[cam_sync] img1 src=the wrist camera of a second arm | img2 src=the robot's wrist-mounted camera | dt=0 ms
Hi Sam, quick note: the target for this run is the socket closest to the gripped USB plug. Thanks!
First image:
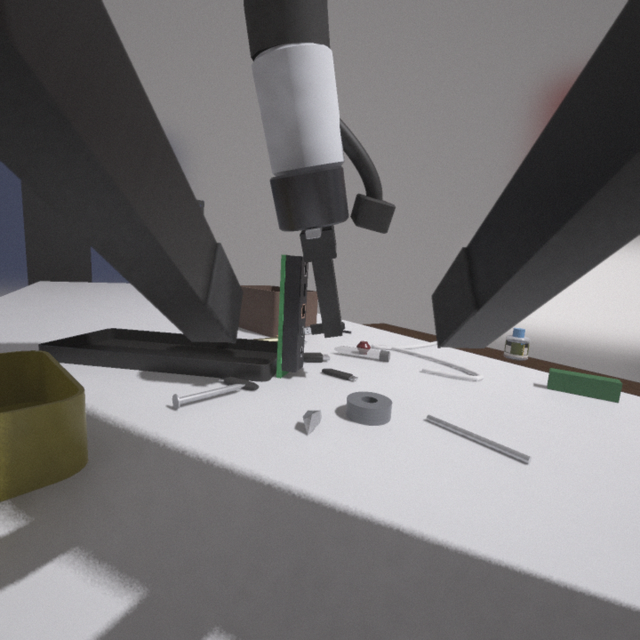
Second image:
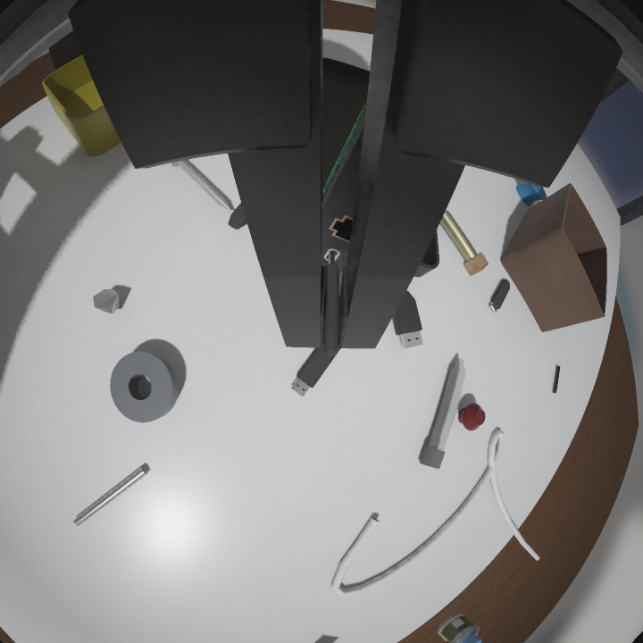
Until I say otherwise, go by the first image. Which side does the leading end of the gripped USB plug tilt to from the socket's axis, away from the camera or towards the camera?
Towards
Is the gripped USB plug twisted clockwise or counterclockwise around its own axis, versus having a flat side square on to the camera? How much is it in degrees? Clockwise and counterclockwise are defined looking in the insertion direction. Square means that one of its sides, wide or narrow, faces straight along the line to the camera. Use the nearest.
Unclear from this view: probably between 3° counterclockwise and 60° counterclockwise. A closer look or another angle would help.
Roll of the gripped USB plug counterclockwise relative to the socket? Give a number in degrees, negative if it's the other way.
17
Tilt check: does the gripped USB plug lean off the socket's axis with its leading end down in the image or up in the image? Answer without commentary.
Down
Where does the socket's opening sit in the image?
(302, 331)
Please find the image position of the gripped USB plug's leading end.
(304, 330)
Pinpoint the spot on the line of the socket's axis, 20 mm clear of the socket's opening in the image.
(321, 333)
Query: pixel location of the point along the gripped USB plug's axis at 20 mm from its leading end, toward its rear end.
(323, 328)
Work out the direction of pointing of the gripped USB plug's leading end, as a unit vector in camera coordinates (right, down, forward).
[-0.99, 0.13, 0.10]
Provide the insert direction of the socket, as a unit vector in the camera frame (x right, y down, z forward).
[-0.96, -0.10, 0.27]
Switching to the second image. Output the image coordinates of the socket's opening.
(331, 255)
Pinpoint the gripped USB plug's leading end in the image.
(331, 258)
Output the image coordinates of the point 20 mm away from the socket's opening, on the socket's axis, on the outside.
(319, 297)
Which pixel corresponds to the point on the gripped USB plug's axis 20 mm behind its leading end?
(331, 299)
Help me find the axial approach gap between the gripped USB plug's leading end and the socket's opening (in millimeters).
1.9
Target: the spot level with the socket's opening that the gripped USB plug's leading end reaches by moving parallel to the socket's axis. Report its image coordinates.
(332, 254)
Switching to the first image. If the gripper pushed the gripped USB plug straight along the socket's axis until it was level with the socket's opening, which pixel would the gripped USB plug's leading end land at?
(302, 330)
